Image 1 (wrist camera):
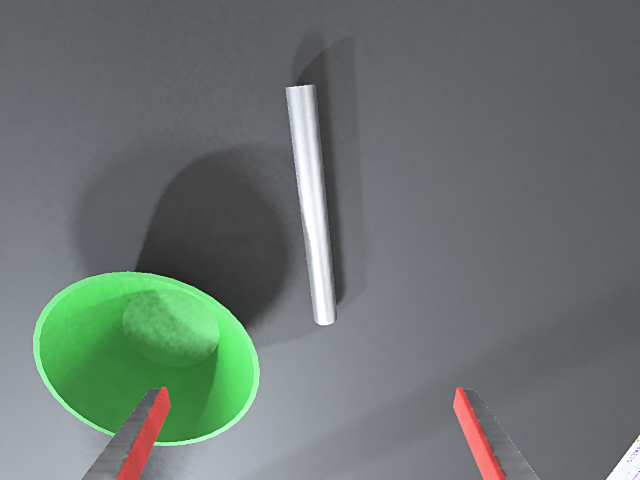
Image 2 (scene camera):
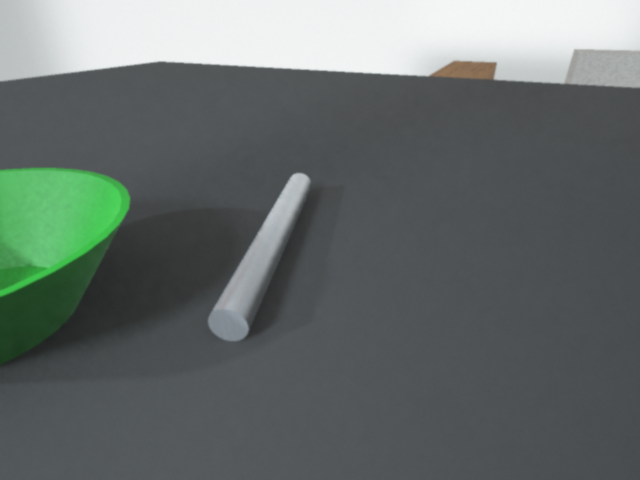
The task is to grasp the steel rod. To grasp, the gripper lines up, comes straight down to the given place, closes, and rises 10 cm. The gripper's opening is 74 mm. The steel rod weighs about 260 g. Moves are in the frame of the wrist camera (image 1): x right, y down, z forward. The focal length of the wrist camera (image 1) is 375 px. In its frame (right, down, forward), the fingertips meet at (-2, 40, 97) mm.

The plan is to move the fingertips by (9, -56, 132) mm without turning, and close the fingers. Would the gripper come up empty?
Yes.

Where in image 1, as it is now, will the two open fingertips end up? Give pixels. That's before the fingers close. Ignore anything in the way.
(271, 214) and (392, 215)

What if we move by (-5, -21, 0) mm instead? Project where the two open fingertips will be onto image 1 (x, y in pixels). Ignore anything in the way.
(149, 314) and (435, 315)

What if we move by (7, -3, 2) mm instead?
(197, 383) and (478, 383)

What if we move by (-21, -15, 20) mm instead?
(126, 319) and (363, 320)
